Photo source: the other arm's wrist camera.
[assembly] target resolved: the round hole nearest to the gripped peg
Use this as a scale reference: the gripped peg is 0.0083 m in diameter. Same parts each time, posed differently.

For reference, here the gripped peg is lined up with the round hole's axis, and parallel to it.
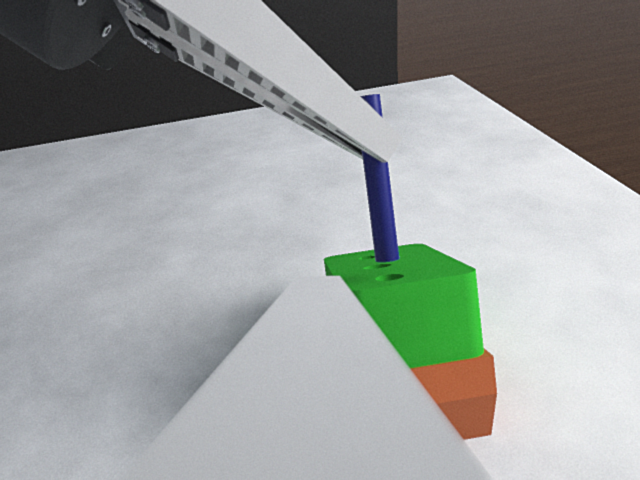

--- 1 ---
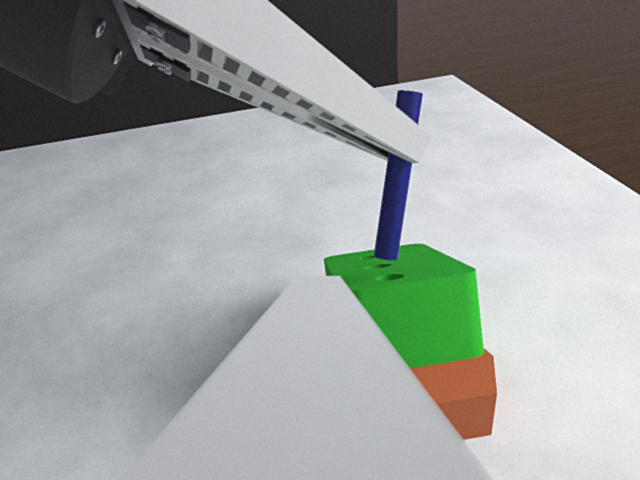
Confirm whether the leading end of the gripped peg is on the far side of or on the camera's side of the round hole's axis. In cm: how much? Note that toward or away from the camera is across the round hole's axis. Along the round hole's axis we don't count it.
camera's side, 0.12 cm

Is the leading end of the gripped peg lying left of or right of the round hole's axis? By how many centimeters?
left, 0.06 cm

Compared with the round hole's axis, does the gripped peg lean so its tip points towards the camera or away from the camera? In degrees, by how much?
0°
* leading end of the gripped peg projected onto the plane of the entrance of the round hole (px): (387, 278)

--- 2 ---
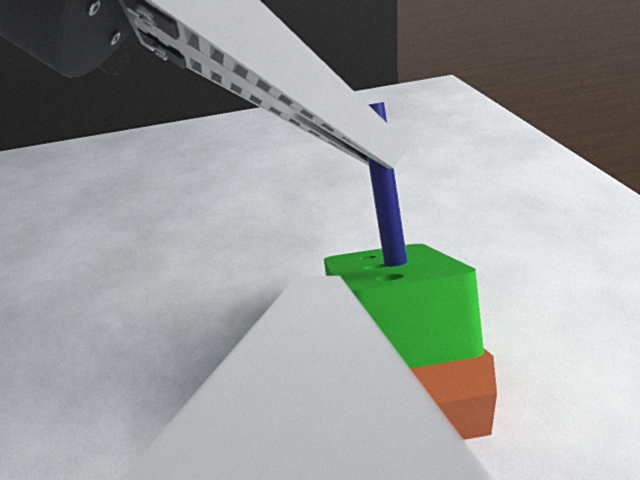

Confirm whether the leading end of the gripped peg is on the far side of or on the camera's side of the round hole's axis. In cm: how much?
far side, 0.48 cm

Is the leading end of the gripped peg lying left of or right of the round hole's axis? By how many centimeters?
right, 0.28 cm

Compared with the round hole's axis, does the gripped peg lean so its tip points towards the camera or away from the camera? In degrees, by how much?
away, 4°
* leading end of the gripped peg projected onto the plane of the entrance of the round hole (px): (397, 273)

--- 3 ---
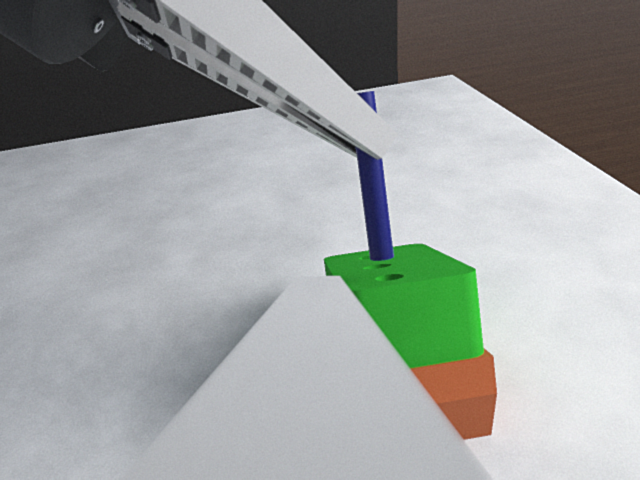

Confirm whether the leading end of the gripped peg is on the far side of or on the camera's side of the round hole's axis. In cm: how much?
camera's side, 0.04 cm

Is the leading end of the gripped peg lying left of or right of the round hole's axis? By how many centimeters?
left, 0.18 cm

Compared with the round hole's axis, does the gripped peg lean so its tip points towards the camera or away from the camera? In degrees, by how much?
away, 4°
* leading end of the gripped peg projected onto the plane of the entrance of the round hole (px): (384, 278)

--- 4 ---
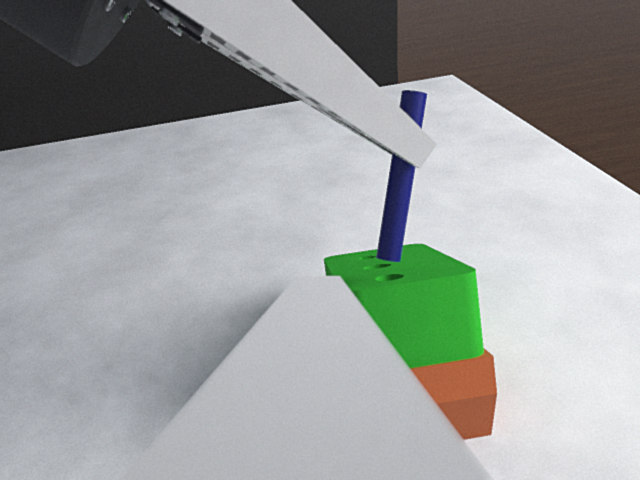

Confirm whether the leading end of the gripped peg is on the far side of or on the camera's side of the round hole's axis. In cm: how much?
camera's side, 0.36 cm

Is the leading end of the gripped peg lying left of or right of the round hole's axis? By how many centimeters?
right, 0.03 cm

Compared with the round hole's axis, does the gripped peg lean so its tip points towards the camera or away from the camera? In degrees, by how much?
towards, 2°
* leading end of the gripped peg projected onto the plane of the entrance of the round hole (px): (390, 279)

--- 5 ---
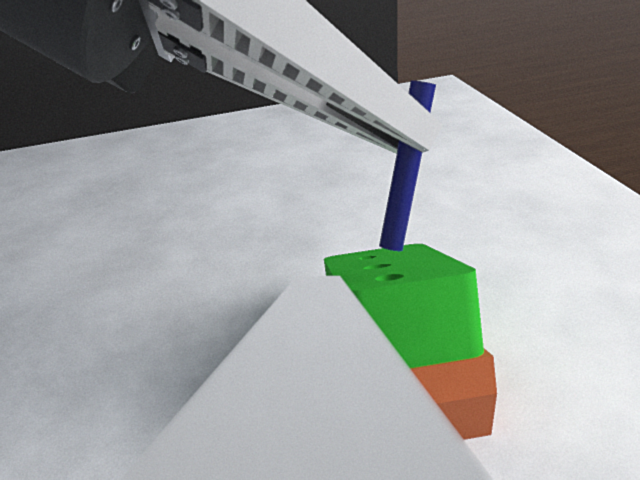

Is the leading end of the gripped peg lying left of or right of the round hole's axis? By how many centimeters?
right, 0.16 cm

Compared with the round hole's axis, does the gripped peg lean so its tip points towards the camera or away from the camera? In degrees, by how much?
away, 3°
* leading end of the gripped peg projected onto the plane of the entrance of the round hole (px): (394, 276)

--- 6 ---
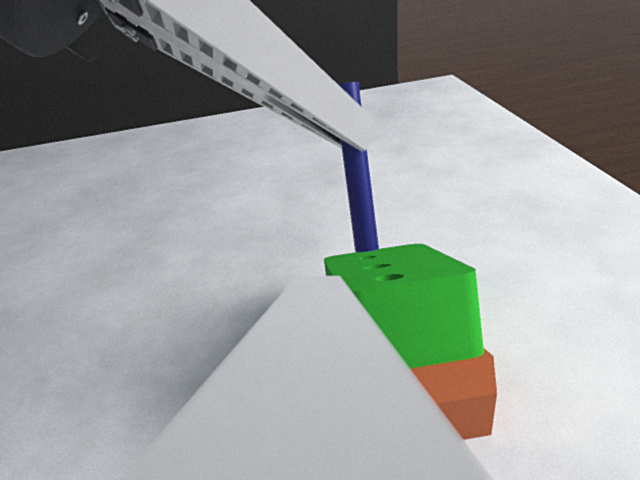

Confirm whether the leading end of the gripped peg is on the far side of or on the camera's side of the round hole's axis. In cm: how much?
camera's side, 0.15 cm

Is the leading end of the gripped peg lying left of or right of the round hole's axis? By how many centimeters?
left, 0.65 cm

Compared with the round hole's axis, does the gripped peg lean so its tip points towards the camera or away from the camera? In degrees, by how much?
0°
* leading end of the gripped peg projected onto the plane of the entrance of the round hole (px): (370, 280)
